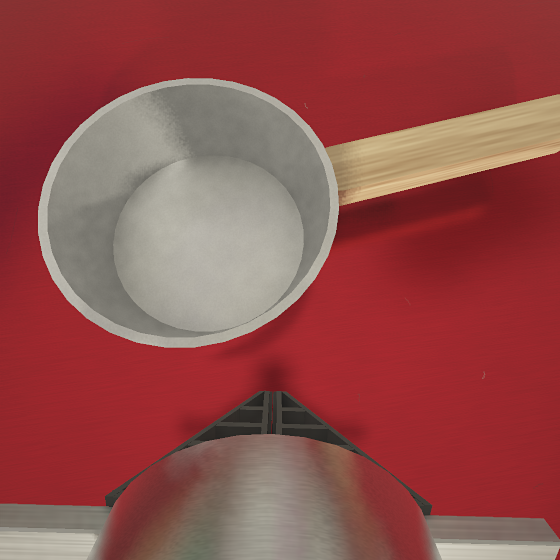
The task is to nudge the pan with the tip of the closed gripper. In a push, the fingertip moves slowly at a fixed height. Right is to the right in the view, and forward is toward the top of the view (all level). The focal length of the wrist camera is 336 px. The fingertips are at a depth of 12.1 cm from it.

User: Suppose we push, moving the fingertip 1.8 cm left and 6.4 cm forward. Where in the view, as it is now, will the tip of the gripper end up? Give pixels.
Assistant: [229, 234]

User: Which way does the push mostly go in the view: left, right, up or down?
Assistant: up

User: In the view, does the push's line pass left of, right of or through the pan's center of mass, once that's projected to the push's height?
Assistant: Through it

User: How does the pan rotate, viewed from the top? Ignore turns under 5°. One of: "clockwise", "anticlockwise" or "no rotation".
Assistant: no rotation

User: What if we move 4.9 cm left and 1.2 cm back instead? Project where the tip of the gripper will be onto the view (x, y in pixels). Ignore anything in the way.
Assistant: [130, 437]

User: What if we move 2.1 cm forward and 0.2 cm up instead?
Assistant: [273, 341]

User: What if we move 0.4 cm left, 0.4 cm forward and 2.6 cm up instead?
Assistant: [257, 394]
